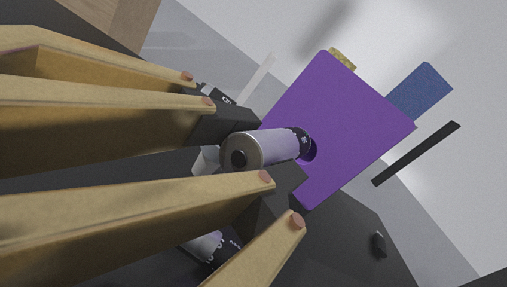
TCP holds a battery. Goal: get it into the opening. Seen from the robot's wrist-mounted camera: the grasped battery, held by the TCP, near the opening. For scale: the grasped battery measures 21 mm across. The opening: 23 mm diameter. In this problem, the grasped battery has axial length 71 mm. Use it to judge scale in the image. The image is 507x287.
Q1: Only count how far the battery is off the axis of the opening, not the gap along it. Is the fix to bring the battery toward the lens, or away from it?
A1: Away from the lens, 9 mm.
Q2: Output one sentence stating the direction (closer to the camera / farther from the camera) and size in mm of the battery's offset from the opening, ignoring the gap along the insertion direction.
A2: The battery is 9 mm closer to the camera.
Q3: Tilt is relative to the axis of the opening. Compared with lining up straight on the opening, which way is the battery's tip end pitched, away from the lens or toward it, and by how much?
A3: Away from the lens, 5°
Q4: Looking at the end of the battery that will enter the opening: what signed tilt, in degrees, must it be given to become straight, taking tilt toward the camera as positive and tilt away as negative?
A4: 5°
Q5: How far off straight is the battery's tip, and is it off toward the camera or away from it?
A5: 5°, away from the camera
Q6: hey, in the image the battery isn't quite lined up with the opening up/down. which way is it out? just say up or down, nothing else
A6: up
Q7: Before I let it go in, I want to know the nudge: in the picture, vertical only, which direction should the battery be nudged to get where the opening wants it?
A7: Down
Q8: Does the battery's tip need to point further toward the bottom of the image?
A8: Yes
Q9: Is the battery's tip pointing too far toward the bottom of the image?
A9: No
